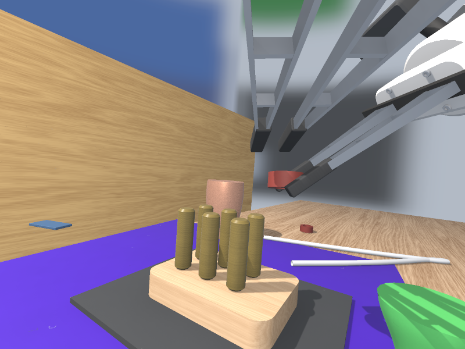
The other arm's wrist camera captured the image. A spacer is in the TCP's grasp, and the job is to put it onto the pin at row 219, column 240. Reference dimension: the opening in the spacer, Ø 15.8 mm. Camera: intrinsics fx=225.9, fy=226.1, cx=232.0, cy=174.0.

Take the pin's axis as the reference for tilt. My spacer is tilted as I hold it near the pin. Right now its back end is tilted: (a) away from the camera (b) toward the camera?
a
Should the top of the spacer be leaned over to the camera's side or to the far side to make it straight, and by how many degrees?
To the camera's side, 7 degrees.
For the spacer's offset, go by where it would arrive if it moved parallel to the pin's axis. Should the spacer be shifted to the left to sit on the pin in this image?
Yes
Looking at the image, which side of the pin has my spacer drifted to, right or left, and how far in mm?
Right, 32.1 mm
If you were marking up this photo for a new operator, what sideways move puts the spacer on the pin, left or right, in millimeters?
Left, 32.1 mm
